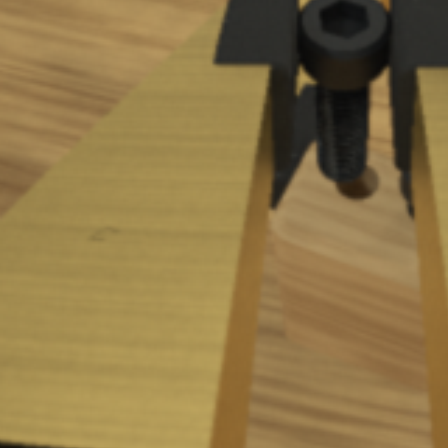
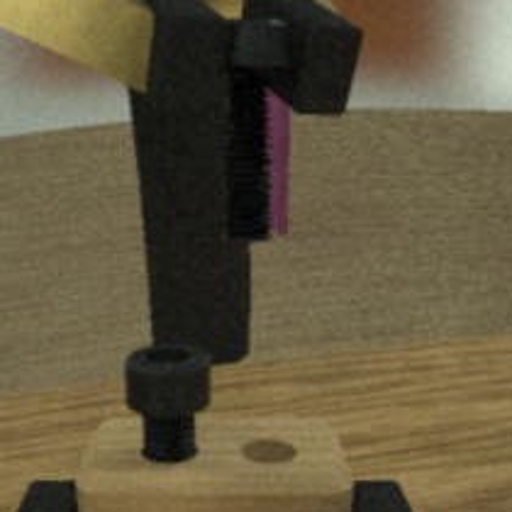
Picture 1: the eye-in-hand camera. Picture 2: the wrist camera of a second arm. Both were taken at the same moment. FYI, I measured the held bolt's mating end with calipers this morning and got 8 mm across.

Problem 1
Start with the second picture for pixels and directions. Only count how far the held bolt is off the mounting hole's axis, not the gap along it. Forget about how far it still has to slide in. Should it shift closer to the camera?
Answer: Yes

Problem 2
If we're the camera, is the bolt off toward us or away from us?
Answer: away from us

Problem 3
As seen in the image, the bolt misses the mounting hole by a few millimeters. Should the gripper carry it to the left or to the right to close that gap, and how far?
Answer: To the right, 4 mm

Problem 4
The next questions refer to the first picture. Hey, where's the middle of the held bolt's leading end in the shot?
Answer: (342, 163)

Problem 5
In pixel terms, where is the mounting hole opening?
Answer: (357, 181)

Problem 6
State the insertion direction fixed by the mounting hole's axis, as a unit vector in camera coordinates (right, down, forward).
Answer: [-0.02, 0.66, 0.75]

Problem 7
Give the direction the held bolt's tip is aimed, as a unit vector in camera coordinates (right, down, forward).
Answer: [-0.02, 0.66, 0.75]

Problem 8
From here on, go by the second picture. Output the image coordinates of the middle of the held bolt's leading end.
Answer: (246, 238)

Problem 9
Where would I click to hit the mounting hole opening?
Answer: (268, 451)

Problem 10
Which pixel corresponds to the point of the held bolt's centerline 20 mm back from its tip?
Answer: (247, 110)

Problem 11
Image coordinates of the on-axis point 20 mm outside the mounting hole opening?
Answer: (272, 321)

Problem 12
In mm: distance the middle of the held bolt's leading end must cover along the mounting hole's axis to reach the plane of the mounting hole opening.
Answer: 29 mm

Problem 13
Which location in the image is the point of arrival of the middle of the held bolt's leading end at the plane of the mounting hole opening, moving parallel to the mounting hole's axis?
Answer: (244, 413)

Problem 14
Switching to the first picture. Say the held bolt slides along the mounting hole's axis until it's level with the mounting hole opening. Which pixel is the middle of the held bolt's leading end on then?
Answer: (341, 251)

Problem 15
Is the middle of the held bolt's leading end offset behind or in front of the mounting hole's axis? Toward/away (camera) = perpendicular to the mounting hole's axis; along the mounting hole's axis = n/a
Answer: in front

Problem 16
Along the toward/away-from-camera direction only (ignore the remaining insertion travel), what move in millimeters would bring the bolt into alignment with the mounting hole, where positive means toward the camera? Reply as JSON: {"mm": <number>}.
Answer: {"mm": -15}
